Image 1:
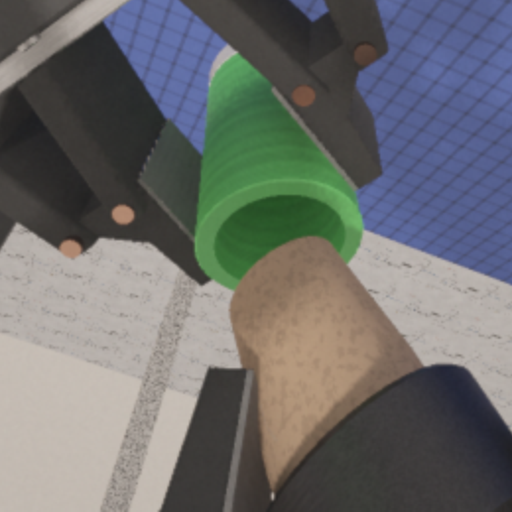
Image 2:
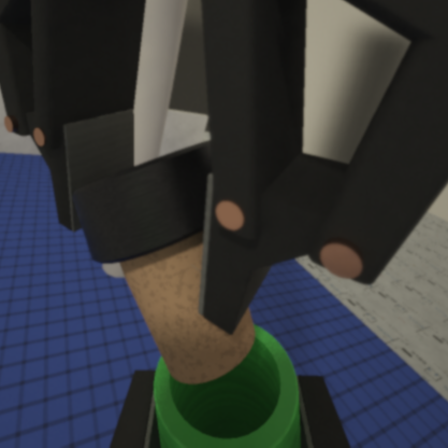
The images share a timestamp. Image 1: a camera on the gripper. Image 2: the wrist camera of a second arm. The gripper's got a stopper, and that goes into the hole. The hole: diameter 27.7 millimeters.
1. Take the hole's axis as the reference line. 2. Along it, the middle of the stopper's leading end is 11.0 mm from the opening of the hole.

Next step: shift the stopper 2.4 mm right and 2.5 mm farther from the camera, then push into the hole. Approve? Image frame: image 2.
No. Swing the stopper's rear end 15° right and 15° closer to the camera, pivoting on its tip. Then make that move, and slide it straight in.
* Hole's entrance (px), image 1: x=280, y=242
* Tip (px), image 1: x=284, y=283
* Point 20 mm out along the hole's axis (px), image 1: x=287, y=348
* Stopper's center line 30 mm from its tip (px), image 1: x=373, y=470
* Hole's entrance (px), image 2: x=223, y=372
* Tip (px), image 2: x=211, y=344
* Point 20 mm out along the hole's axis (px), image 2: x=217, y=302
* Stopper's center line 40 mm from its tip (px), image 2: x=154, y=185
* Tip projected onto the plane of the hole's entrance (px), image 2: x=215, y=383
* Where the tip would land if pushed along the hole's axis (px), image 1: x=280, y=230
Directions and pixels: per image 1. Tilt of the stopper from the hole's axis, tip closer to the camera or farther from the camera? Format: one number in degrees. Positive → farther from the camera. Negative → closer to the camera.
-1
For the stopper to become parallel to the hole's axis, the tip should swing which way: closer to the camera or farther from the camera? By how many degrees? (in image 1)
Farther, 1°
